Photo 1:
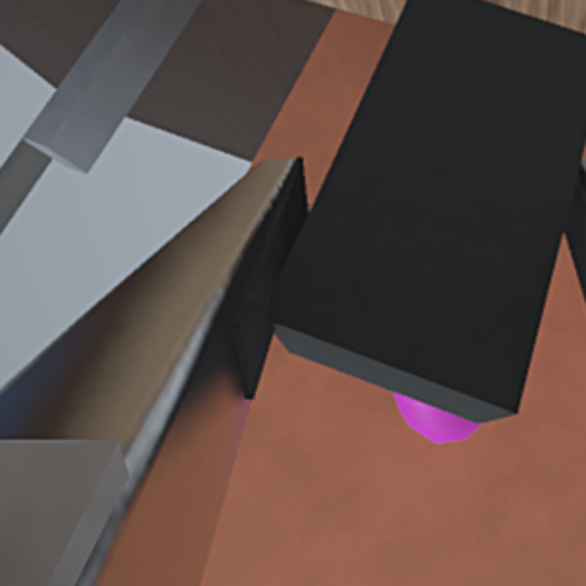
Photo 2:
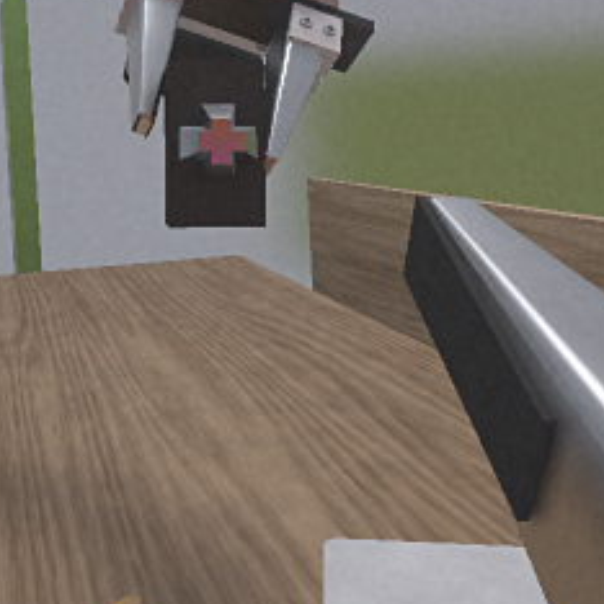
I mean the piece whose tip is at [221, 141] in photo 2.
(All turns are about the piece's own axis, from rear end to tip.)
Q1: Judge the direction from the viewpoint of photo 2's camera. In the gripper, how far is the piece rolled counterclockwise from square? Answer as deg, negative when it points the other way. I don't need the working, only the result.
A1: 19

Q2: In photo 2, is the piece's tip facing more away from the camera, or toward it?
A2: Toward

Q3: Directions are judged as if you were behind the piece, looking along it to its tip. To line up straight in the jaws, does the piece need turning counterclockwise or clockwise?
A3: Counterclockwise

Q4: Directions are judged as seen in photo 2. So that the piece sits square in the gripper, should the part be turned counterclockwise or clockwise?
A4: Clockwise
